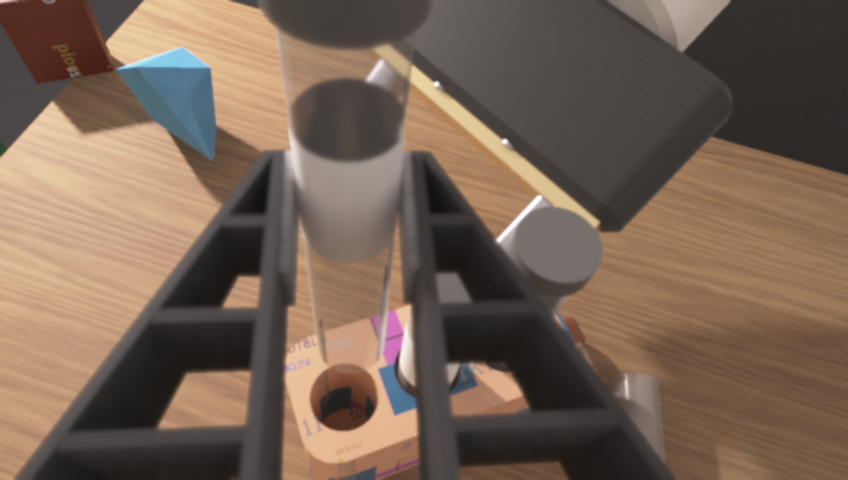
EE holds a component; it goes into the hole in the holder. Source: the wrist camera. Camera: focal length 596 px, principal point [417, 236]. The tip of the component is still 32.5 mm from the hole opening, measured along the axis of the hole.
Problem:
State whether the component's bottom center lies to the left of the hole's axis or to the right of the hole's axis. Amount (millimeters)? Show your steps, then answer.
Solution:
Bottom at [351, 343], hole at [344, 396]
Gap along the axis ≈ 32.5 mm
Pushed straight in, it lands at [351, 378]
Its miss has a component of 7.3 px right
Scale that way ≈ 2.96 px/mm
Offset = 7.3 / 2.96 = 2.5 mm
Answer: 2.5 mm right
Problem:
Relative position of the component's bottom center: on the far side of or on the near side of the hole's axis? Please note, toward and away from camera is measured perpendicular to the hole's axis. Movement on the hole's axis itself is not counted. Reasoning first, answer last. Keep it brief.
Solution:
Bottom at [351, 343], hole at [344, 396]
Gap along the axis ≈ 32.5 mm
Pushed straight in, it lands at [351, 378]
Its miss has a component of 17.3 px to the far side
Scale that way ≈ 2.88 px/mm
Offset = 17.3 / 2.88 = 6.0 mm
Answer: far side
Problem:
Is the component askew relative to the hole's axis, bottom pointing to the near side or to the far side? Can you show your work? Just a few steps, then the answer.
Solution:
Bottom at [351, 343]
50 mm back along its center line: [349, 252]
If it were straight, that would be at [350, 259]
The difference has a component of 6.8 px to the far side
At about 3.8 px/mm, that's 6.8 / 3.8 = 1.8 mm
Its upper end leans asin(1.8 / 50) = 2° that way, so its bottom points to the near side
Answer: near side
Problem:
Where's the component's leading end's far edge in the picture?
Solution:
[350, 315]
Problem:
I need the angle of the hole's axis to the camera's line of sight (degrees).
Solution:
17
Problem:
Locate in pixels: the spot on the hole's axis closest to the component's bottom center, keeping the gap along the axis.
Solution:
[343, 362]
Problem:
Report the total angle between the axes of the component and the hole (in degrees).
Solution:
2
